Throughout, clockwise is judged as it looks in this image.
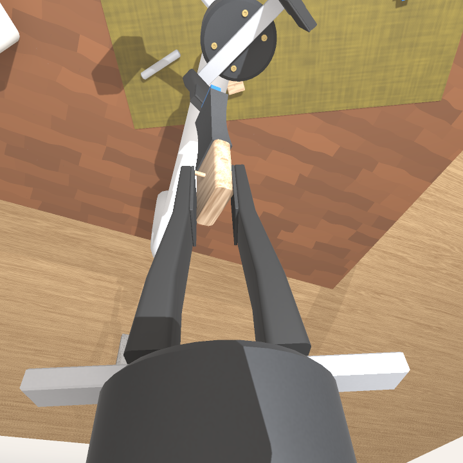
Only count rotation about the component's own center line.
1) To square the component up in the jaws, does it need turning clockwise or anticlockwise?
anticlockwise
